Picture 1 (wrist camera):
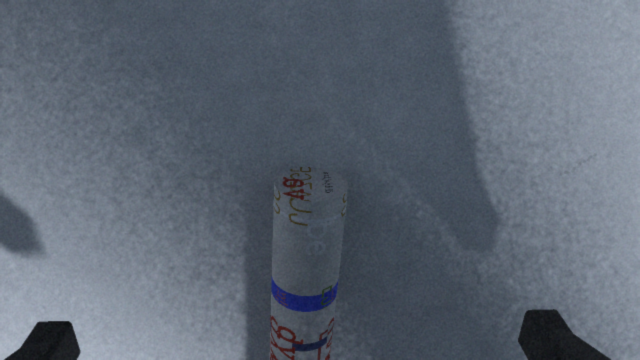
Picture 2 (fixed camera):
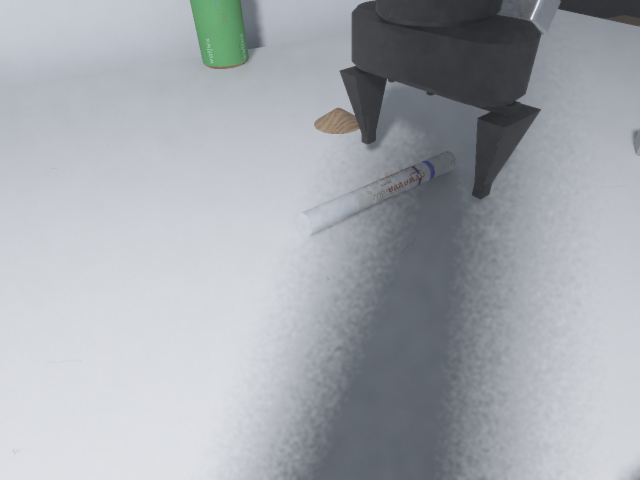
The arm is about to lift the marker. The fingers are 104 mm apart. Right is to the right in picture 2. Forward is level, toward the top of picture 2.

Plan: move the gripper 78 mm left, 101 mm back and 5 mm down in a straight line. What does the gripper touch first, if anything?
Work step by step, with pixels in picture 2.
Path of the gripper's tip: (418, 165) to (316, 260)
Height above the table: 16 mm to 11 mm
Nothing is in the way.
Answer: Nothing
